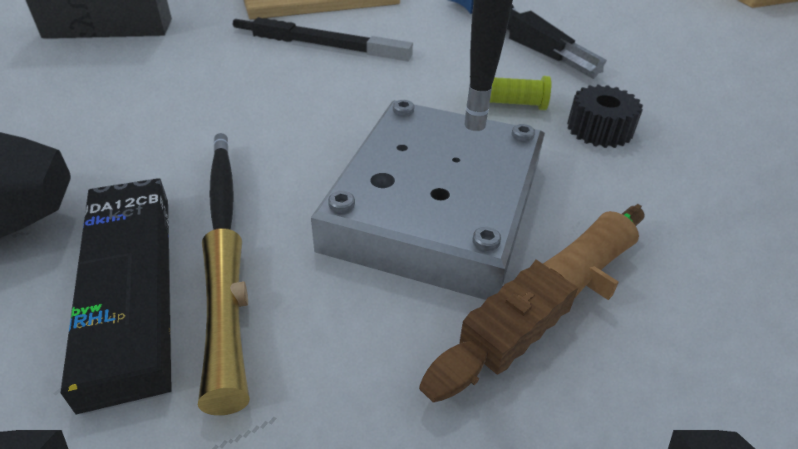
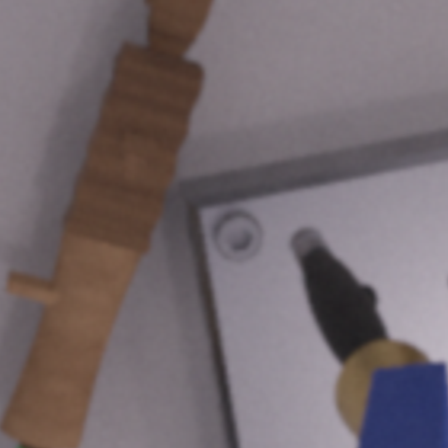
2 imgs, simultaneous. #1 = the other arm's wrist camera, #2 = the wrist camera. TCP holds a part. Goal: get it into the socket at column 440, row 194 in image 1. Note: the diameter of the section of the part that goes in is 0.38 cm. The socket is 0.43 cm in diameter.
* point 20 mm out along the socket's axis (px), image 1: (446, 123)
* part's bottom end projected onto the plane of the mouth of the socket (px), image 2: (268, 181)
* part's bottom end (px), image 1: (474, 125)
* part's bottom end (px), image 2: (306, 243)

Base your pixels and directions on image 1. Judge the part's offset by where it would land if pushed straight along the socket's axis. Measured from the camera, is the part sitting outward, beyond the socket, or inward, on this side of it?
Inward

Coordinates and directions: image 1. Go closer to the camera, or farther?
Farther.
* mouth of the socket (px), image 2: (360, 301)
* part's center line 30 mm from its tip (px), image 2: (356, 335)

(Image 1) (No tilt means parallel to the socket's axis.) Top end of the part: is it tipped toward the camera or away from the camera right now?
away

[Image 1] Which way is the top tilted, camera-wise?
Away from the camera.
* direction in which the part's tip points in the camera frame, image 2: [-0.23, -0.16, 0.96]

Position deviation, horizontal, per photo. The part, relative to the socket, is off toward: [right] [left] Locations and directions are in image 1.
Right

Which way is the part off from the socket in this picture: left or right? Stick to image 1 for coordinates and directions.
right
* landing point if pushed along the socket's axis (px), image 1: (457, 253)

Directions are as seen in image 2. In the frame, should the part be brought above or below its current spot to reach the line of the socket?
Below
